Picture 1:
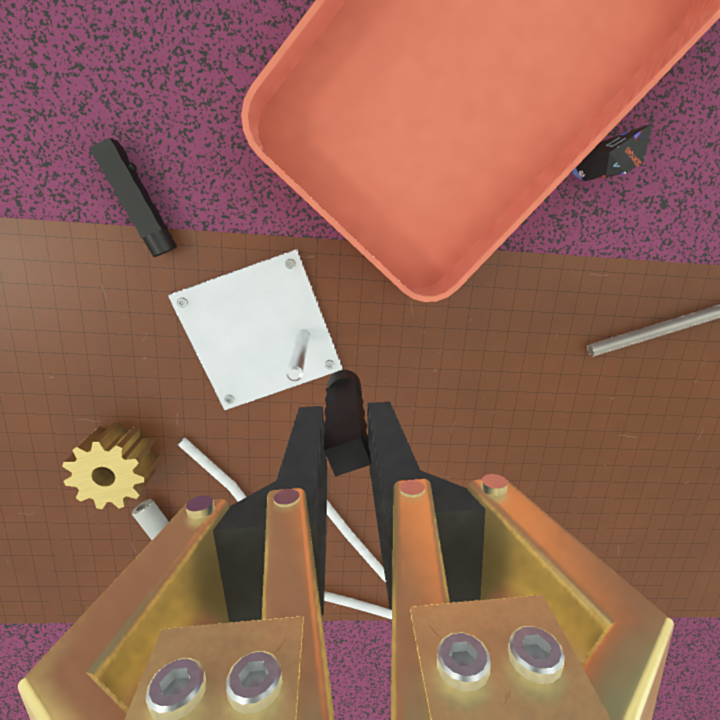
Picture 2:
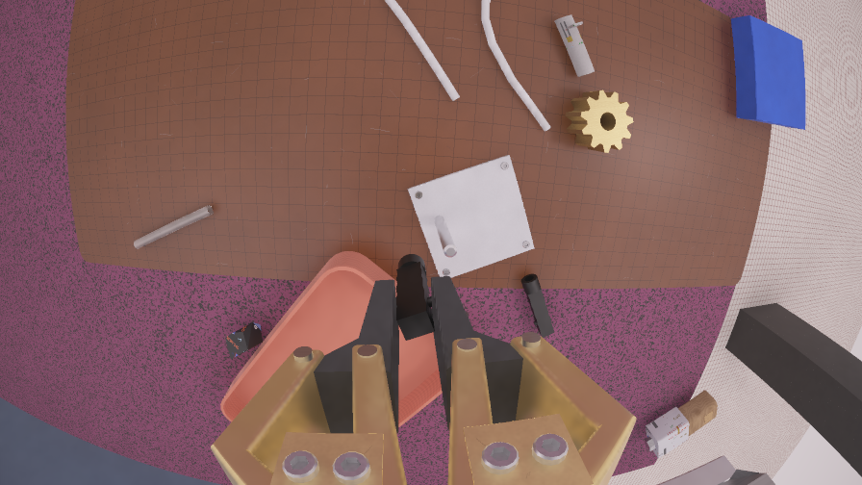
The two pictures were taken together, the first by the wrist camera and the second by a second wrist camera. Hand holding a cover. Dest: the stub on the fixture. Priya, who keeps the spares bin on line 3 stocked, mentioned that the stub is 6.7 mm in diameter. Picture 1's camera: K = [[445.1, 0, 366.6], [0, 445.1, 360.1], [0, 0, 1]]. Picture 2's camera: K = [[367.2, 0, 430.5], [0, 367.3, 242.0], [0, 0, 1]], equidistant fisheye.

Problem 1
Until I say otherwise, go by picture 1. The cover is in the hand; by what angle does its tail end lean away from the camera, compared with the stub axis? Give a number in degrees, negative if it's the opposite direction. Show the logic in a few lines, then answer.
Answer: Leading end at (344, 384)
50 mm back along its center line: (347, 454)
If it were straight, that would be at (348, 454)
The difference has a component of 0.1 px further from the camera
At about 3.38 px/mm, that's 0.1 / 3.38 = 0.0 mm
Its tail end leans asin(0.0 / 50) = 0° that way
Final answer: 0

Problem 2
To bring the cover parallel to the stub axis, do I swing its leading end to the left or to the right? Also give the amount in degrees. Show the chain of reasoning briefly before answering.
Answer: Leading end at (344, 384)
50 mm back along its center line: (347, 454)
If it were straight, that would be at (348, 454)
The difference has a component of 0.6 px to the left
At about 3.8 px/mm, that's 0.6 / 3.8 = 0.2 mm
Its tail end leans asin(0.2 / 50) = 0° that way
Final answer: 0°

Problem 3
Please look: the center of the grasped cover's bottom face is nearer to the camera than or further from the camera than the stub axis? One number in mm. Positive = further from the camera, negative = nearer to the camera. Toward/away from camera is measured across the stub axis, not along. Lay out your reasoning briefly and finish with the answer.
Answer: Picture 1: leading end at (344, 384), stub at (294, 374)
Picture 2: leading end at (411, 266), stub at (450, 251)
Let g be the gap along the axis, d the offset away from picture 1's camera, and s the offset to the right in picture 1
s ≈ 19.3 mm
In picture 1 it looks -0.5 mm out along the axis: 0.35 g + 0.92 d - 0.14 s = -0.5
In picture 2 it looks 0.2 mm out along the axis: 0.36 g - 0.83 d - 0.42 s = 0.2
Solving: g = 15.2 mm, d = -3.4 mm
Final answer: -3.4

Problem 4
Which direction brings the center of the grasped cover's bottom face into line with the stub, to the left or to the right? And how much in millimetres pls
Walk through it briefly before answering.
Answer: Leading end at (344, 384), stub at (294, 374)
Gap along the axis ≈ 15.2 mm
Pushed straight on, it lands at (343, 371)
Its miss has a component of 48.6 px to the right
Scale that way ≈ 2.52 px/mm
Offset = 48.6 / 2.52 = 19.3 mm
Final answer: left, 19.3 mm
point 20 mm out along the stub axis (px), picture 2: (456, 267)
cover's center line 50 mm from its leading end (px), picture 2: (415, 323)
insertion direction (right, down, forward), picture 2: [-0.07, -0.31, 0.95]
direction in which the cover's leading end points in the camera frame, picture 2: [-0.08, -0.31, 0.95]
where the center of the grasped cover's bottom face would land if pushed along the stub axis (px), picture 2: (410, 254)
